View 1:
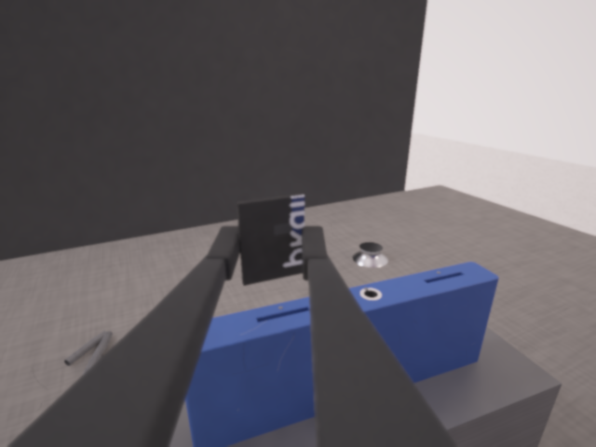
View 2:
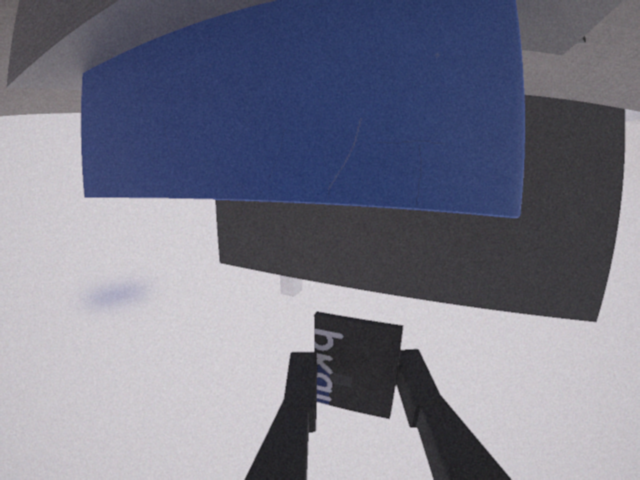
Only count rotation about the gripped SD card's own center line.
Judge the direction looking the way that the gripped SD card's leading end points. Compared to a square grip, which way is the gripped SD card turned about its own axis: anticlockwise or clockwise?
Anticlockwise
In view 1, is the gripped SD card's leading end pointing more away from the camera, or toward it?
Away
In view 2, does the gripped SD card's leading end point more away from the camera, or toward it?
Toward
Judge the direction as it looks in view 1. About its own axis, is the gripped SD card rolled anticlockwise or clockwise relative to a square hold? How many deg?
Anticlockwise, 22 deg
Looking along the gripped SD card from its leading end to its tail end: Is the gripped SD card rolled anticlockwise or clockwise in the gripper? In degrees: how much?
Clockwise, 22 deg
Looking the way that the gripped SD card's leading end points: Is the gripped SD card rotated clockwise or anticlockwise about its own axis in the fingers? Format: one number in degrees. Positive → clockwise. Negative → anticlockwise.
-22
